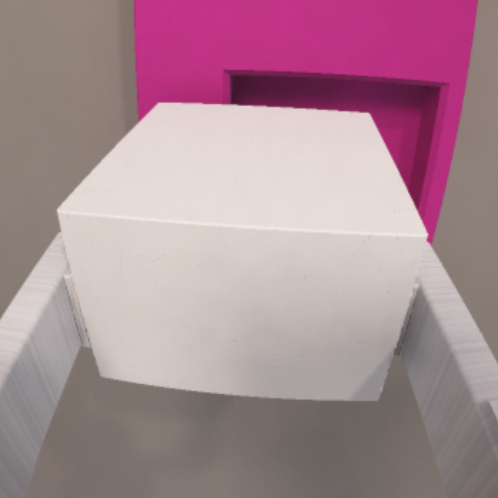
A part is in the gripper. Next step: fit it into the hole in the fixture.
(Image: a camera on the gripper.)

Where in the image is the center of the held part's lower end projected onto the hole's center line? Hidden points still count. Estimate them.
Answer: (338,167)

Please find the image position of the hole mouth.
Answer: (333,156)

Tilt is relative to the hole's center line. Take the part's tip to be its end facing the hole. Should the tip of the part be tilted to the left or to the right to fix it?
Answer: The tip should be tilted to the left.

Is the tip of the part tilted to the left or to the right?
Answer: The tip is tilted to the right.

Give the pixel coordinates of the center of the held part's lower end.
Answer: (260,174)

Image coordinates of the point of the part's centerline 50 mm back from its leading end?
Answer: (242,280)

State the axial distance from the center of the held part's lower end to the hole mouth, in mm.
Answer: 9 mm

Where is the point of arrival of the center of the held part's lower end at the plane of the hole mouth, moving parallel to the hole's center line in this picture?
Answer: (260,162)

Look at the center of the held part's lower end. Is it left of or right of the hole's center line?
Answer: Left

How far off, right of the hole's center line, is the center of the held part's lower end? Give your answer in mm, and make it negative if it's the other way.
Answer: -23

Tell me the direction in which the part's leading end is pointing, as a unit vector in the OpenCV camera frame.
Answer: [0.06, -0.43, 0.90]

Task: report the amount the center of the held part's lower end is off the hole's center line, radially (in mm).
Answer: 23 mm
